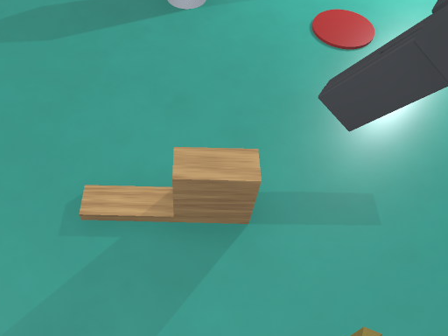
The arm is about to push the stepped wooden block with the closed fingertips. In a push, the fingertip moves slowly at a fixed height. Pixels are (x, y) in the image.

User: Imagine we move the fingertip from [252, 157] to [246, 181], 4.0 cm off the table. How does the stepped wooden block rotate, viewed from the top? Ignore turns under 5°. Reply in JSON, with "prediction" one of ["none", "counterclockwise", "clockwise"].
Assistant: {"prediction": "clockwise"}
